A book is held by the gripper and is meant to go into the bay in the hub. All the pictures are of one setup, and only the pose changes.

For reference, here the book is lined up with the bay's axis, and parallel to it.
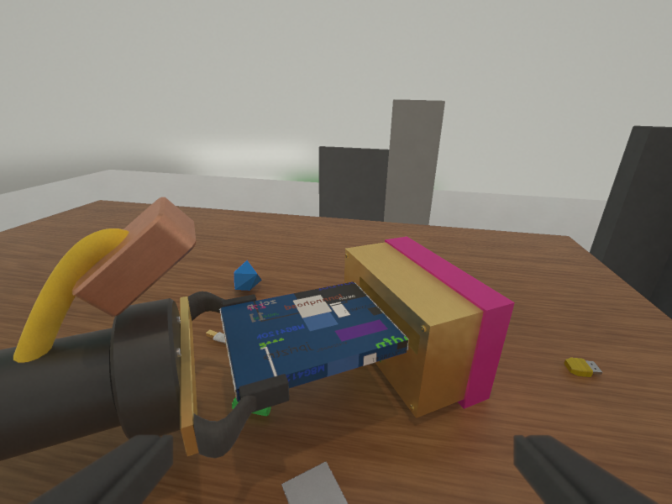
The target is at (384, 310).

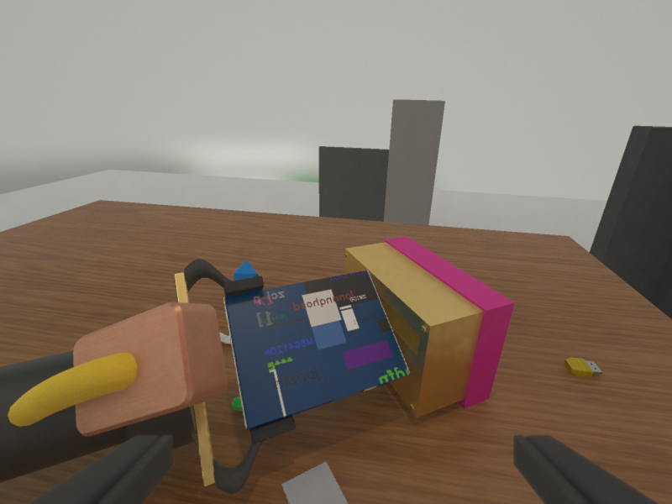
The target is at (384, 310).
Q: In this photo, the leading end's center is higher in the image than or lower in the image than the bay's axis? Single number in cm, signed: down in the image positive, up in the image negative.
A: 0.77
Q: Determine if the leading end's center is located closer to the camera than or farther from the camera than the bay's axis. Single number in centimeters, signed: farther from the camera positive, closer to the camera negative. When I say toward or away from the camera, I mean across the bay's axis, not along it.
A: -0.25
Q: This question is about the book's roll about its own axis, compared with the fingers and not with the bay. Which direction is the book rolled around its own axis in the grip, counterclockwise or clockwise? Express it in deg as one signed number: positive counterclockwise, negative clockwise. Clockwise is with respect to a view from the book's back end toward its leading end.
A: 10
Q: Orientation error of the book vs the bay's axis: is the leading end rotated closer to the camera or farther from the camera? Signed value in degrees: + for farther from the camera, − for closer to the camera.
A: 0

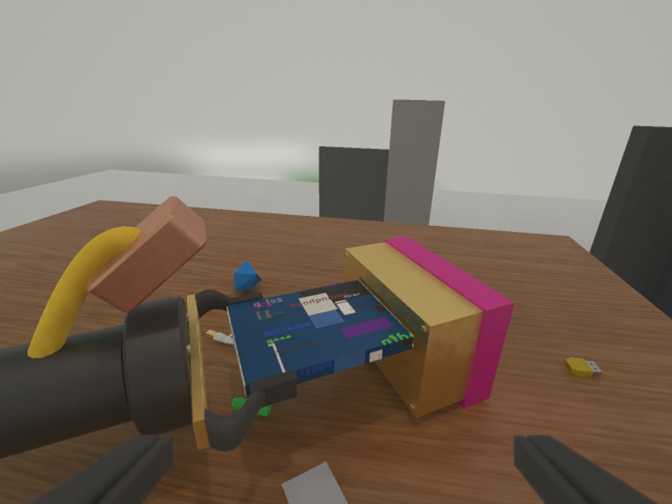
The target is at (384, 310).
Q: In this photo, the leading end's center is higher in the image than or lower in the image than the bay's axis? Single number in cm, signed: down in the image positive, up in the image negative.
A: -0.09
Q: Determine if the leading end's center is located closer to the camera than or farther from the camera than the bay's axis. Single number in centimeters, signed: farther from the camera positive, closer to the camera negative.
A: 0.11
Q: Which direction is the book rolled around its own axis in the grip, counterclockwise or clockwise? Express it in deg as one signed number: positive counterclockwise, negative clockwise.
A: 0
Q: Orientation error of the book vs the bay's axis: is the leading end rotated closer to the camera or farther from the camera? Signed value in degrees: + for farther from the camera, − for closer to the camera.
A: 0

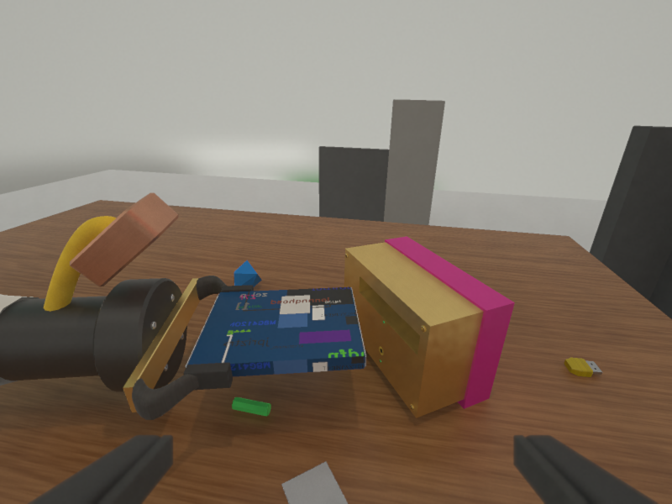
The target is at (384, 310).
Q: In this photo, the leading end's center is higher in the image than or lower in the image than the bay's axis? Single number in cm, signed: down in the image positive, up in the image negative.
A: 0.36
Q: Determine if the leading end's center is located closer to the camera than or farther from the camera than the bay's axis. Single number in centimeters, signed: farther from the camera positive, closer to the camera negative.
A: 0.17
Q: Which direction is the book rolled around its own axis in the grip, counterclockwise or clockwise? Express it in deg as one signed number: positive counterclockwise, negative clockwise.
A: 0
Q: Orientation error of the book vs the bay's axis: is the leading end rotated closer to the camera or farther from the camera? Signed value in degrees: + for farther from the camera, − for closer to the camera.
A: -16

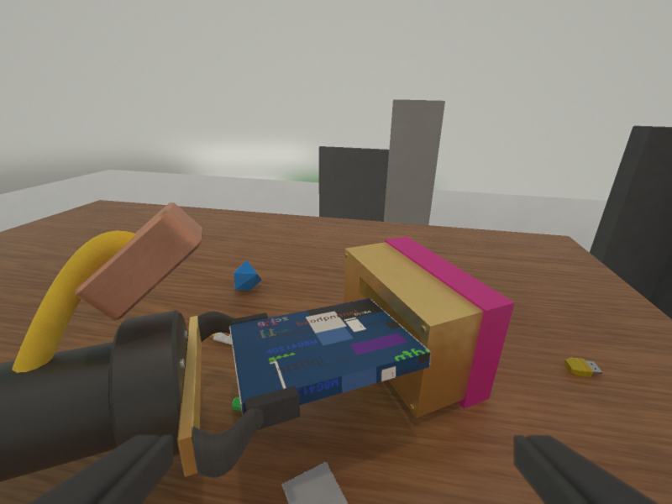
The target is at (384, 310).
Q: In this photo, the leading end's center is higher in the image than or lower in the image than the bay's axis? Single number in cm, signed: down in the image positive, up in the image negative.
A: 1.44
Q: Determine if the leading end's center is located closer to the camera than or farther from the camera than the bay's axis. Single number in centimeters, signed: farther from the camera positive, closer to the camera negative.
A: -1.80
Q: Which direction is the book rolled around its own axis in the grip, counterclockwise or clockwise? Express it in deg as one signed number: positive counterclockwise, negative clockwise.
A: -1
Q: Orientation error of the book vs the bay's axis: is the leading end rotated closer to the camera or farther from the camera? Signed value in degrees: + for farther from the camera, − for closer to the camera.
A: -2

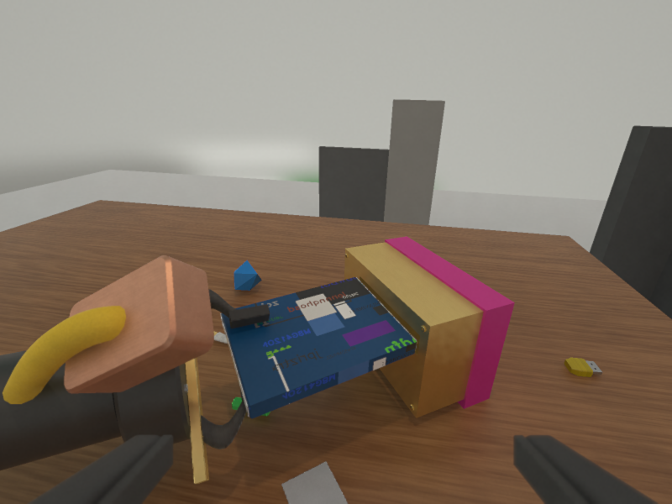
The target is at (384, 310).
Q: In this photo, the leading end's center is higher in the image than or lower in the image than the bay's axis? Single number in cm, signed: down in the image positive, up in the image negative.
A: -0.05
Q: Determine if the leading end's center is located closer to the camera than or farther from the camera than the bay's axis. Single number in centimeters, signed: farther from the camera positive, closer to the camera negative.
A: -0.50
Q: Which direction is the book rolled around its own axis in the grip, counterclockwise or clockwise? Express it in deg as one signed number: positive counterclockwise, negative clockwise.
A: 29
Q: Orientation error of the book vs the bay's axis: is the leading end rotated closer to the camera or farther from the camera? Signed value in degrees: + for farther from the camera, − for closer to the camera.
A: 1

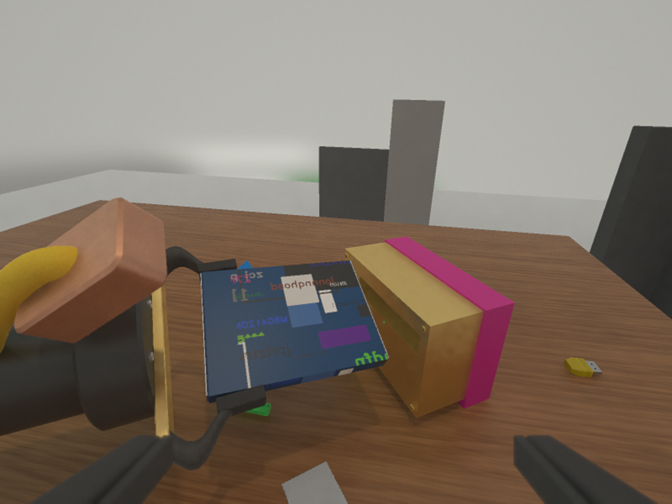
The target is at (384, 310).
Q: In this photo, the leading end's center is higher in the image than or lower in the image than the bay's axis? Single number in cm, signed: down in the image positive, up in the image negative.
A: -0.50
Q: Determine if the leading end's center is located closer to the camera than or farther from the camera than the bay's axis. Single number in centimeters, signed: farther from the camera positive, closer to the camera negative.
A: -0.81
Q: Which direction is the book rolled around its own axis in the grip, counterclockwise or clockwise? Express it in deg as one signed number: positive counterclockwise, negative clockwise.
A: 0

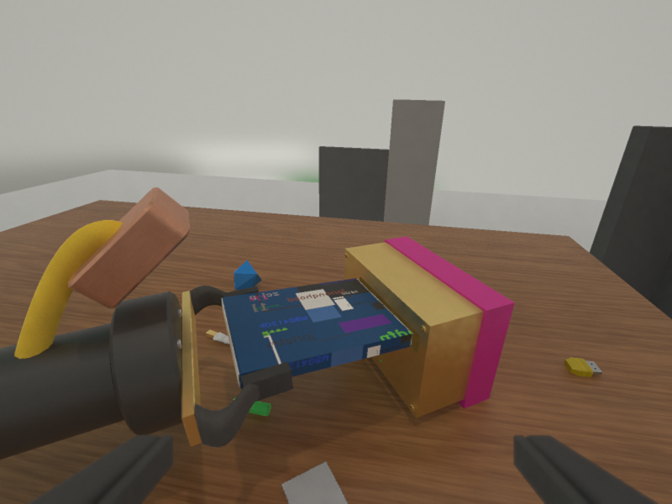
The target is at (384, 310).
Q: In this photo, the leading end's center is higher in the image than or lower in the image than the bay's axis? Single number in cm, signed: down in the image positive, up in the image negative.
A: -0.28
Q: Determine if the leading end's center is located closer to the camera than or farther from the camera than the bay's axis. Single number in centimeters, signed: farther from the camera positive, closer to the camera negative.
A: -0.24
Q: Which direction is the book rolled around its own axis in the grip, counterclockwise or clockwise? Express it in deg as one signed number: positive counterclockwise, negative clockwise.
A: 0
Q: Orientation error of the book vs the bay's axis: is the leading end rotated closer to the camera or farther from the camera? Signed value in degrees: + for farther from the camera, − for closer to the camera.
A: 2
